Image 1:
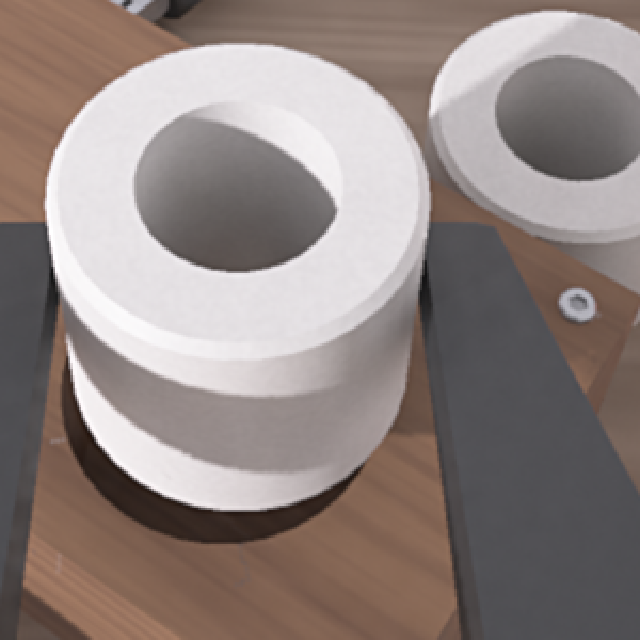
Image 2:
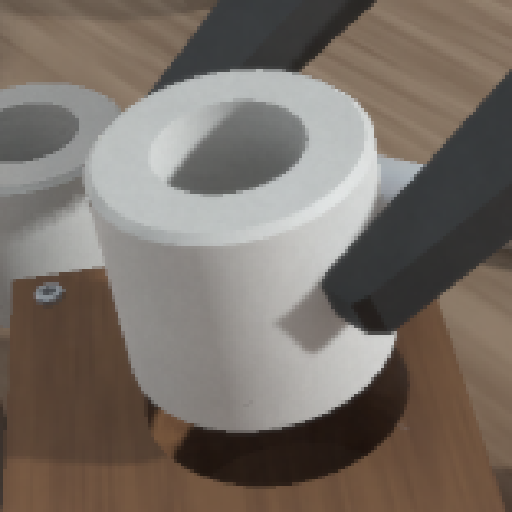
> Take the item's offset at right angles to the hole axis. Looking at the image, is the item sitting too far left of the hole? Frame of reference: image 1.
No
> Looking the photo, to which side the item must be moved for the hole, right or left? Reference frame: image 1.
Left
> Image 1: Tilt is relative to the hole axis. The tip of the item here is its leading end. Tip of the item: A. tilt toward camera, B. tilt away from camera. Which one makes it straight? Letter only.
B
